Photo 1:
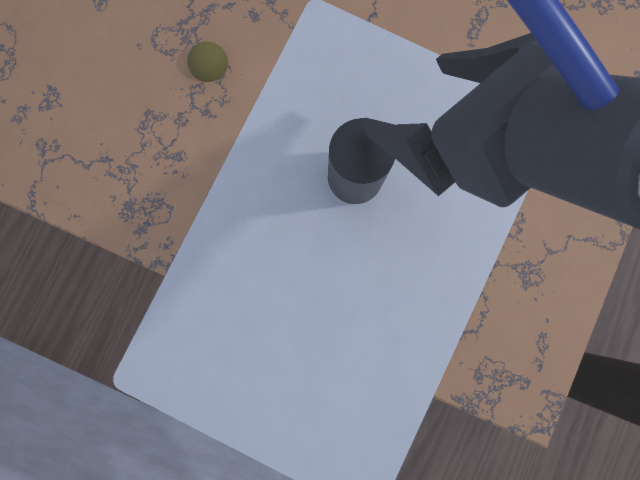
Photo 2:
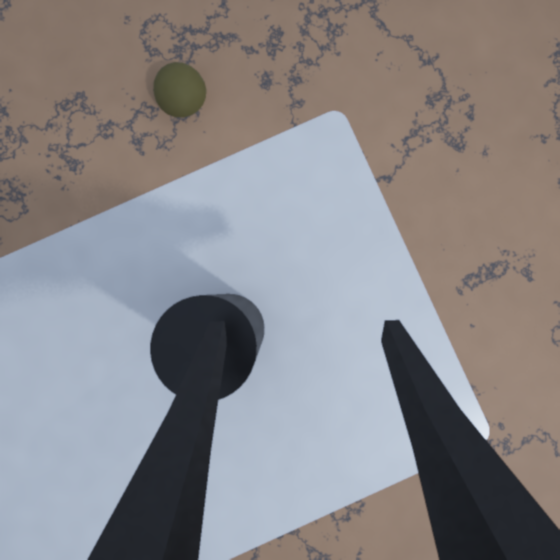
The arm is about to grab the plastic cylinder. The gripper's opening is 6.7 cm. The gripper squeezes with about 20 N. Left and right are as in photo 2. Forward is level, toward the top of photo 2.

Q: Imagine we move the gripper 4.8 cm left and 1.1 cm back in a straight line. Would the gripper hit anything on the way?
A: No.
